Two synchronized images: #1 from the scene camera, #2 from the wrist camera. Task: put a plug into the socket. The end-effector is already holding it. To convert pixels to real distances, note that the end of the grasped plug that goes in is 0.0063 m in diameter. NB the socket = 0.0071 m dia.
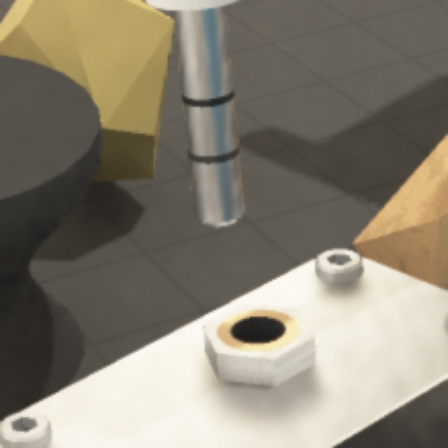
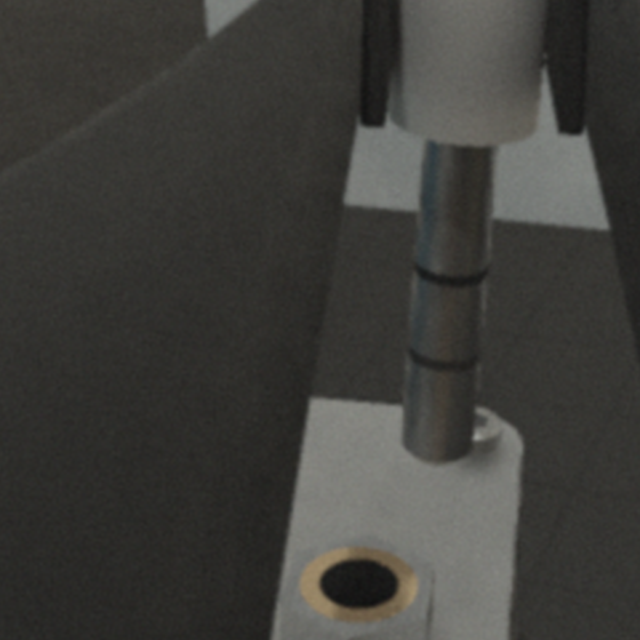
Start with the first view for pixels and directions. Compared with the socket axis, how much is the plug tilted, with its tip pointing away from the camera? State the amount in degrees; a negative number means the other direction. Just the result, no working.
-2
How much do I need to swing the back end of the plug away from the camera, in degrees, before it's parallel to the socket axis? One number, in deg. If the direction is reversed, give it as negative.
-2
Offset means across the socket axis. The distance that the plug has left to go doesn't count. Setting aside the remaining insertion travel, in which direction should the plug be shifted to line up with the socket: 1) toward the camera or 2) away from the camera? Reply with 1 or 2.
1
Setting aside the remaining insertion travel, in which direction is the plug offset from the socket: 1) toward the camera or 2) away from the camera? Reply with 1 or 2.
2
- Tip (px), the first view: (219, 219)
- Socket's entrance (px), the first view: (258, 330)
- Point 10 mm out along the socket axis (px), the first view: (253, 260)
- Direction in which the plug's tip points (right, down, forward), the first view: [0.13, 0.92, 0.37]
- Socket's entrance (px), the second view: (359, 583)
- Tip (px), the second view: (436, 451)
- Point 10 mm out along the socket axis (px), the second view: (361, 476)
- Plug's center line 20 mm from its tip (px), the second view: (453, 231)
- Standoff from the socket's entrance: 13.4 mm
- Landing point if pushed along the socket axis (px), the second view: (431, 596)
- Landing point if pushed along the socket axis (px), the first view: (226, 311)
